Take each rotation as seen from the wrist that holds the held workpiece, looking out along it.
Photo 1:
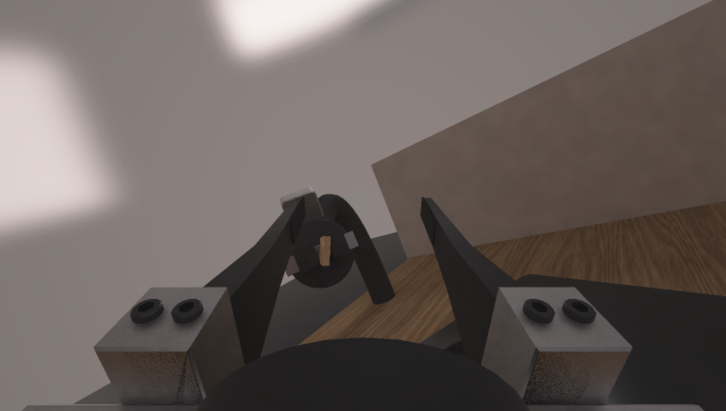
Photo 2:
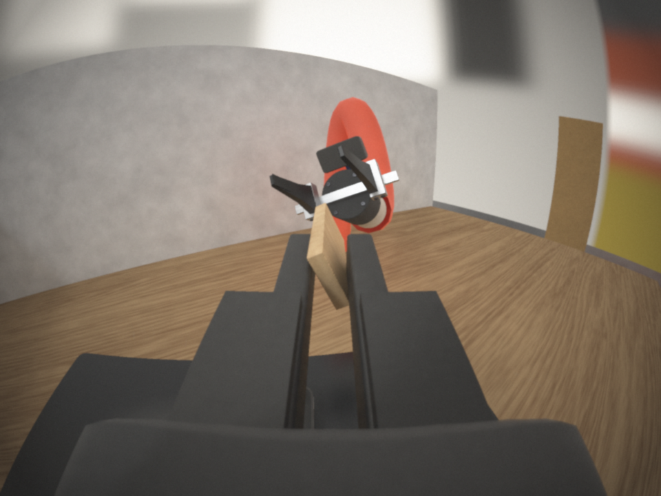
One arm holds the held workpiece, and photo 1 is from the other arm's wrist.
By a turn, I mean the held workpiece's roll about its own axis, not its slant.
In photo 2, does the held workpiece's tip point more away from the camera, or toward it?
Away
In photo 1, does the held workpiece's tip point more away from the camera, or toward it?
Toward
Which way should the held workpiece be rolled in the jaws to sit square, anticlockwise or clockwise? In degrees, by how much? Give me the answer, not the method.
Clockwise, 24.8 deg
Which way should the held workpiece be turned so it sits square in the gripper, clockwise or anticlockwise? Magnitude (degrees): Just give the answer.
Clockwise, 24.8 deg
